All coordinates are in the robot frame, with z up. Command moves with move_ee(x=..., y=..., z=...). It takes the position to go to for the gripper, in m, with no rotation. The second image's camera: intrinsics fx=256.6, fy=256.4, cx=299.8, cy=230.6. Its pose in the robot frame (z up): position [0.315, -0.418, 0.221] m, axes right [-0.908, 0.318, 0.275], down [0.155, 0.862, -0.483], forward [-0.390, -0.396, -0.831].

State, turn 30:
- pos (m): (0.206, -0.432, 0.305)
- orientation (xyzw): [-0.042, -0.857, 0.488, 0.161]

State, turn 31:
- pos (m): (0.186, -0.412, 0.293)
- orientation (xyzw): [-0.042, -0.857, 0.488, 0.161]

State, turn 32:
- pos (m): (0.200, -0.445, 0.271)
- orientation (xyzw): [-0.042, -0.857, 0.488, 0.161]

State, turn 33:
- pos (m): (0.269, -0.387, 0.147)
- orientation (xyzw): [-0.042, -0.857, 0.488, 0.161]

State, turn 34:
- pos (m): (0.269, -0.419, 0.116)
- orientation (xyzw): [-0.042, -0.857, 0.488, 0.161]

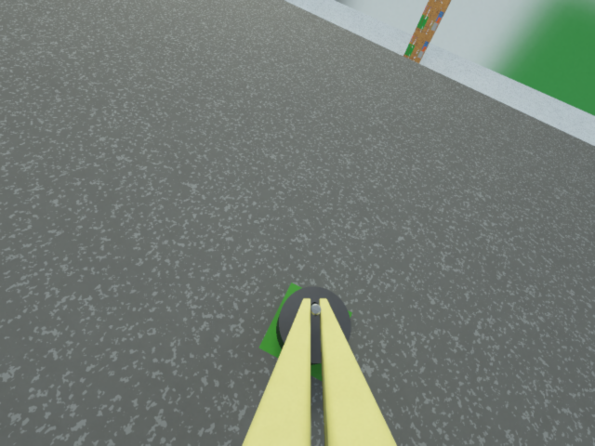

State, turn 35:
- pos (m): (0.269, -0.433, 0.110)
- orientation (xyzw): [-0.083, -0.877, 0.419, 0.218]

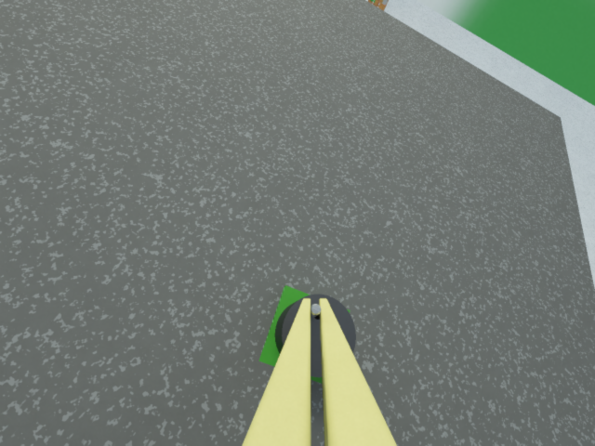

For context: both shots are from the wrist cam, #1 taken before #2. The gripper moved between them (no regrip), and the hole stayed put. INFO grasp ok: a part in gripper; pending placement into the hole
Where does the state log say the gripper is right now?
(0.269, -0.433, 0.110)
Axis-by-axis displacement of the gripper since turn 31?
(0.083, -0.021, -0.183)
